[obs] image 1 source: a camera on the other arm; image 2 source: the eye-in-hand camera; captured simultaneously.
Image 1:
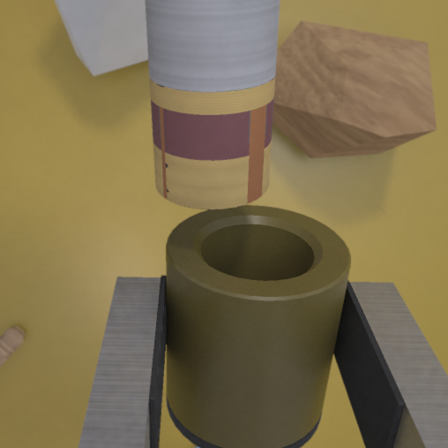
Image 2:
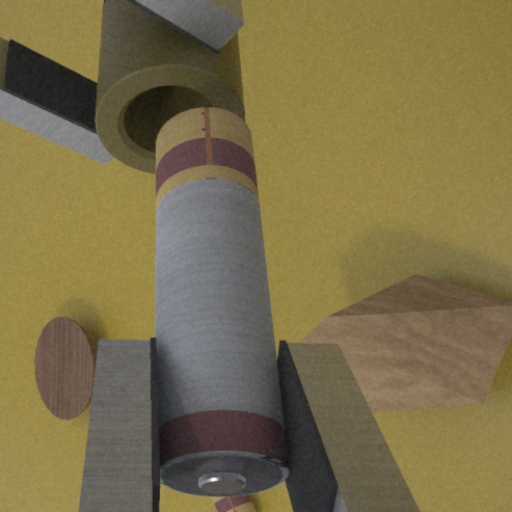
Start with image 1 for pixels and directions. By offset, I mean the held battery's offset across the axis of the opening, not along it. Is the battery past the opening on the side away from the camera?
Yes

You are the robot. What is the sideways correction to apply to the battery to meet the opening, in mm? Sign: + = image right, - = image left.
+8.2 mm

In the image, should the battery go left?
No

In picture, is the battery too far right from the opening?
No

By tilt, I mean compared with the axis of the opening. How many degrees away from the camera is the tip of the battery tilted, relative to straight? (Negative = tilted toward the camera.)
2°

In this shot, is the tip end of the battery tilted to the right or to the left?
It's tilted to the right.

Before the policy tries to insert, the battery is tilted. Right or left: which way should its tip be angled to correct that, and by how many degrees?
Left, 2 degrees

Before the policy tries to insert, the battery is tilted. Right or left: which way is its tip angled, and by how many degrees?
Right, 2 degrees
